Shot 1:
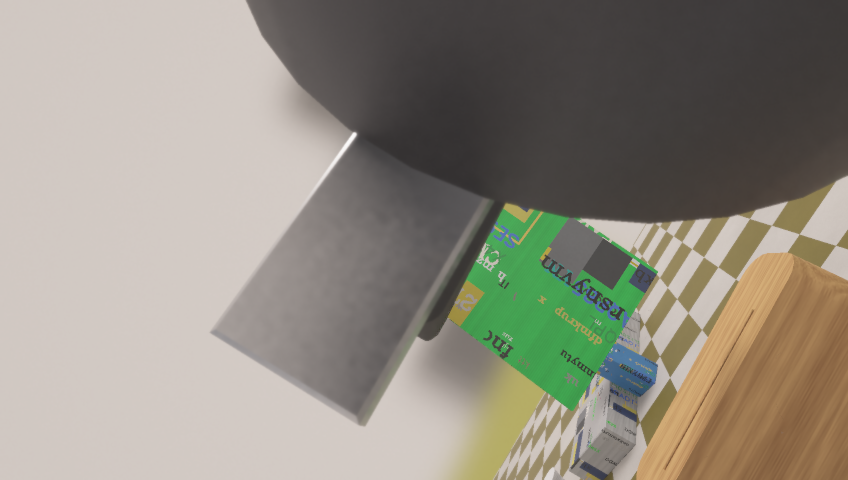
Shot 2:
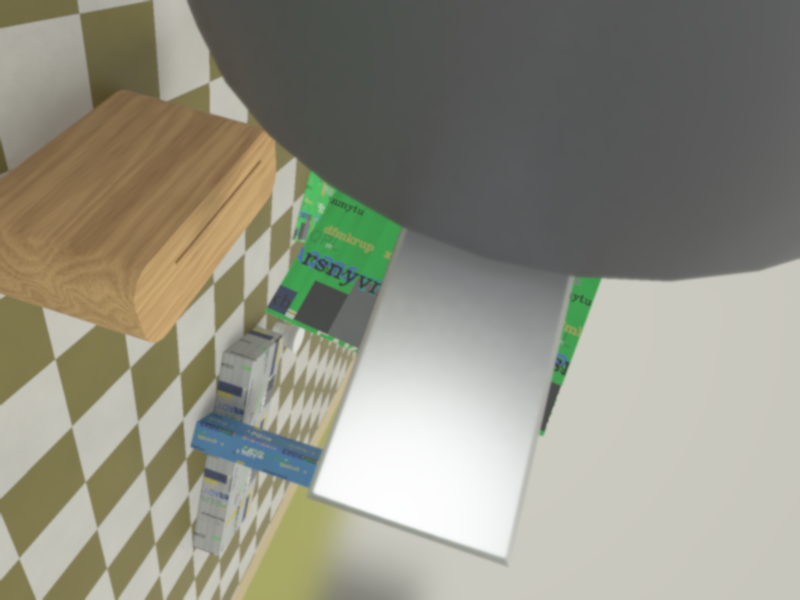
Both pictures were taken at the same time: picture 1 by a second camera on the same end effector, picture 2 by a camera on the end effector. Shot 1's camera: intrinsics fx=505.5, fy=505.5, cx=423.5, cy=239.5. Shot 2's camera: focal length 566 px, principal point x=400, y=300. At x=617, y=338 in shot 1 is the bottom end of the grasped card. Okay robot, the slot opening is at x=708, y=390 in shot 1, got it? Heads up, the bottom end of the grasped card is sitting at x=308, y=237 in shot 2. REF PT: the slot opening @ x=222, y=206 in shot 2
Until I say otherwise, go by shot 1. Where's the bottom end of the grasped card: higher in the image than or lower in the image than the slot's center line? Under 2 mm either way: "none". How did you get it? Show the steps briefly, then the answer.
Tip at x=617, y=338, slot at x=708, y=390
Gap along the axis ≈ 29.2 mm
Pushed straight in, it lands at x=708, y=386
Its miss has a component of 3.4 px up in the image
Scale that way ≈ 3.35 px/mm
Offset = 3.4 / 3.35 = 1.0 mm
So: none
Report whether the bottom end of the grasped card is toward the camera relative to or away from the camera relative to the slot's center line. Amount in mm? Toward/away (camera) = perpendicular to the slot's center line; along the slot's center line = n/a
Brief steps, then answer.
Shot 1: tip at x=617, y=338, slot at x=708, y=390
Shot 2: tip at x=308, y=237, slot at x=222, y=206
Let g be the gap along the axis, d the offset away from shot 1's camera, and s the offset downward in shot 1
s ≈ -1.0 mm
In shot 1 it looks 27.4 mm out along the axis: 0.92 g + 0.38 d = 27.4
In shot 2 it looks 1.5 mm across the axis (down is positive): 0.69 d - 0.73 s = 1.5
Solving: g = 29.3 mm, d = 1.1 mm
So: away, 1.1 mm
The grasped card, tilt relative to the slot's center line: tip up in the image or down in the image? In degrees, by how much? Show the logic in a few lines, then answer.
Tip at x=617, y=338
50 mm back along its center line: x=485, y=244
If it were straight, that would be at x=474, y=262
The difference has a component of 21.0 px up in the image
At about 3.06 px/mm, that's 21.0 / 3.06 = 6.9 mm
Its rear end leans asin(6.9 / 50) = 8° that way, so its tip points down in the image
So: down, 8 degrees
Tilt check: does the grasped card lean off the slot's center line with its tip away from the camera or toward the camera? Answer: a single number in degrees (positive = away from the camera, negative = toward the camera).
0
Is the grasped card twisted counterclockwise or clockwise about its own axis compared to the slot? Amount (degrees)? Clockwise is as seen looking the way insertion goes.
counterclockwise, 21 degrees
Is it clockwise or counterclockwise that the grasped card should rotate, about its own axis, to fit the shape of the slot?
clockwise
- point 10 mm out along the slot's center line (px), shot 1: x=676, y=373
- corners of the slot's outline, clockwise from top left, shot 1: x=750, y=313, x=752, y=313, x=666, y=467, x=665, y=465
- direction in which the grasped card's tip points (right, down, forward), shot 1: [0.80, 0.58, -0.17]
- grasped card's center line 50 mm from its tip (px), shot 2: x=457, y=298
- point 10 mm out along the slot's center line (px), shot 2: x=252, y=215
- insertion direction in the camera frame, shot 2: [-0.95, -0.29, 0.10]
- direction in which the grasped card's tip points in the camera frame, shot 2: [-0.90, -0.38, 0.19]
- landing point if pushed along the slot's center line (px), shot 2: x=221, y=211
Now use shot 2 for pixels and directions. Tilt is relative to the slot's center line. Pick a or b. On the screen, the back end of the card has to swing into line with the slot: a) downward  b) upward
b
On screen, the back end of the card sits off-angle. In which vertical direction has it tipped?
Down
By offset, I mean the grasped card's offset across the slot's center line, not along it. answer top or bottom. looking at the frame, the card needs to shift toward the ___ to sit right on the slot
top
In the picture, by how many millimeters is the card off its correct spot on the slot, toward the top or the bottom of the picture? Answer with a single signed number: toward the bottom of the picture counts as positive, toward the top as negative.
+1.5 mm
